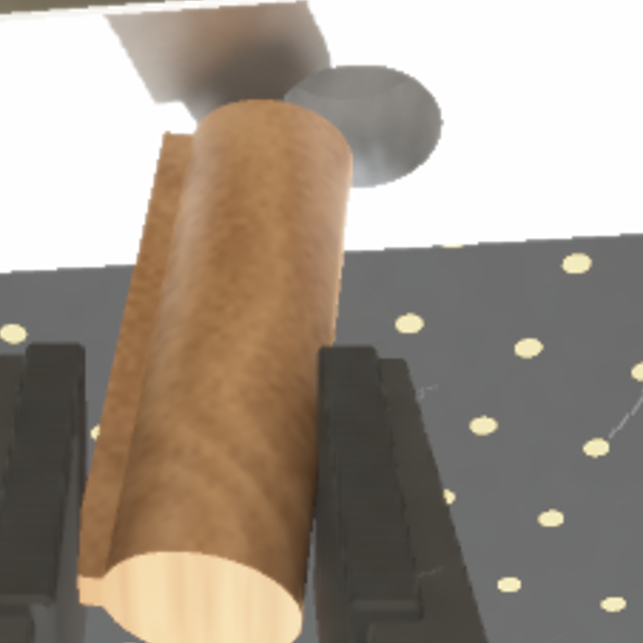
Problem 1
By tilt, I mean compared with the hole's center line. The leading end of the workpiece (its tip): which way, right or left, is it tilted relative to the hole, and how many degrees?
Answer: Right, 9°

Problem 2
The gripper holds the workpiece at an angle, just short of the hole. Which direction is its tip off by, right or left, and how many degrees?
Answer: Right, 9 degrees

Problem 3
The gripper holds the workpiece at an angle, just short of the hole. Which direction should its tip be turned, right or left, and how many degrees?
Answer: Left, 9 degrees

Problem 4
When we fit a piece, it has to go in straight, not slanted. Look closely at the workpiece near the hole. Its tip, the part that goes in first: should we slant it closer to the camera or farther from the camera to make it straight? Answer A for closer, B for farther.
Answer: B

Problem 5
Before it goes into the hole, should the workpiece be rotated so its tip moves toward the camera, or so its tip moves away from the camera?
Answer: It should be rotated so its tip moves away from the camera.

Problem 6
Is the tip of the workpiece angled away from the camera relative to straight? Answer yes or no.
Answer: no

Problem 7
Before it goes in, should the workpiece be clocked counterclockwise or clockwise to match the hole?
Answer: counterclockwise

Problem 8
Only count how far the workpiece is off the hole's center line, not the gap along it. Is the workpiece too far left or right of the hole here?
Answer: left

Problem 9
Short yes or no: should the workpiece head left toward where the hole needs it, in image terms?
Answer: No

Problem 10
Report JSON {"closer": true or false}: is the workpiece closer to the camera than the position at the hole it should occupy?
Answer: {"closer": true}
